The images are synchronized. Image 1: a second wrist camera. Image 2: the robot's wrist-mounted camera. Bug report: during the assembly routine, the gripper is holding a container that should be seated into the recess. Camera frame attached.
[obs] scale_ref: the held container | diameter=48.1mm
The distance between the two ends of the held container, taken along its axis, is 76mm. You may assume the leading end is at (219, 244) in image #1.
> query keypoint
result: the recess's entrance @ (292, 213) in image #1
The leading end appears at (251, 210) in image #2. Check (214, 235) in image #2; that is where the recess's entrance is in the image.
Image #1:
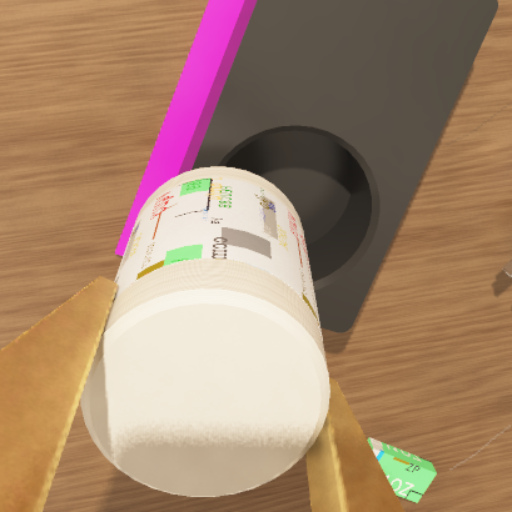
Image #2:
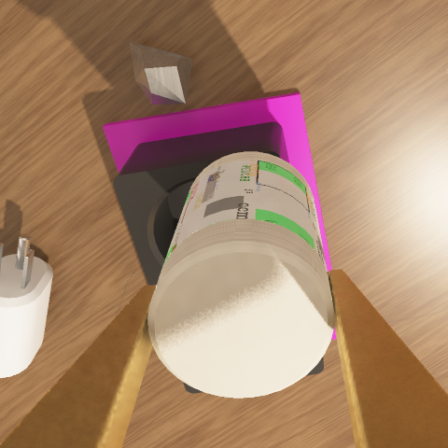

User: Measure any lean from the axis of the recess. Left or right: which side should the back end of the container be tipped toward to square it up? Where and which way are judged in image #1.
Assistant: Right

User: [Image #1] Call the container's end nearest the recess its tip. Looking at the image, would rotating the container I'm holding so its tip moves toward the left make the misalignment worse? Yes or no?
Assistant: No

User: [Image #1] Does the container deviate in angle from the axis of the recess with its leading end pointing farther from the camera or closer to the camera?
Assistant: Closer

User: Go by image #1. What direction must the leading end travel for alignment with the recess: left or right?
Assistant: Right

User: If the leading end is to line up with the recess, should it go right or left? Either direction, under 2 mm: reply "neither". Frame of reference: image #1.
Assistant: Right
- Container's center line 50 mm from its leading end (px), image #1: (212, 335)
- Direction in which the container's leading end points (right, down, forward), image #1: [-0.11, -0.35, 0.93]
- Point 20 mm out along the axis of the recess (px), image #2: (208, 263)
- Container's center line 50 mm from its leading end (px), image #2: (246, 277)
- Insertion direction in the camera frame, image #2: [-0.06, -0.42, 0.90]
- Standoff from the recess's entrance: 8.9 mm
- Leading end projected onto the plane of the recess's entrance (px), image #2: (253, 199)
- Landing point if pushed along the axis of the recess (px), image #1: (218, 233)
